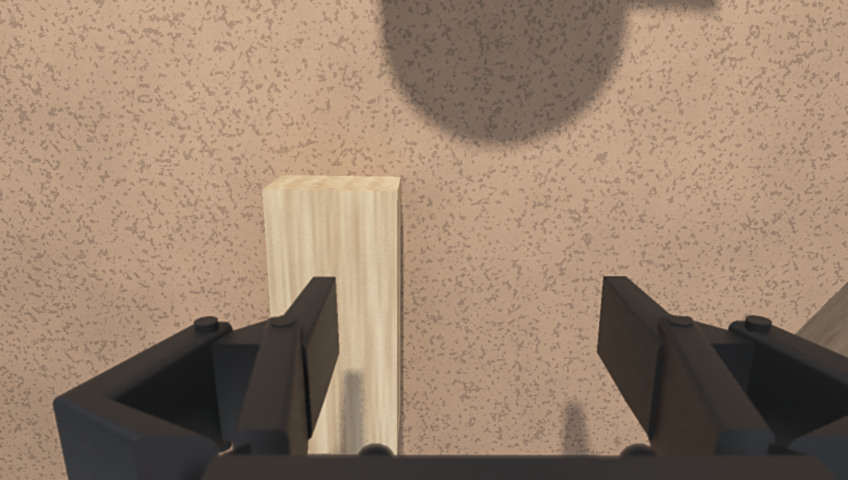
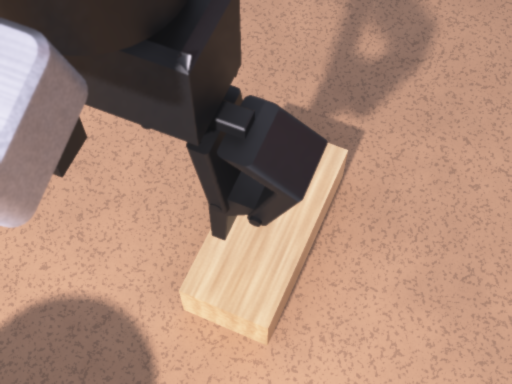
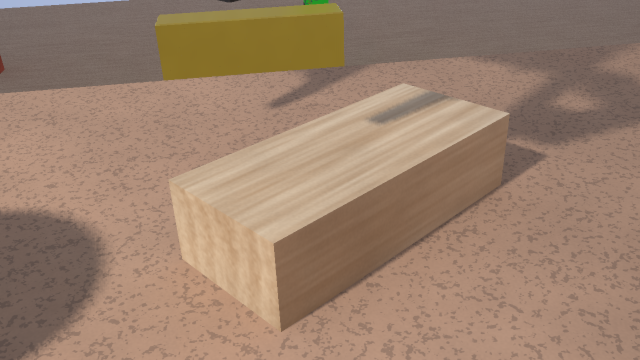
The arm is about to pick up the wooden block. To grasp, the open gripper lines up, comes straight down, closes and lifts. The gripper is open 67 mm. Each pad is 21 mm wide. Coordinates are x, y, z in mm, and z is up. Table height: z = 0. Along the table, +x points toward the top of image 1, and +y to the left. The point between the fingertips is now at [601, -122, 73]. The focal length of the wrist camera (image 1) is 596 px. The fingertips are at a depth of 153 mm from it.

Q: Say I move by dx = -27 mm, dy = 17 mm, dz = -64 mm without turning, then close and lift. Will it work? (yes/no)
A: no
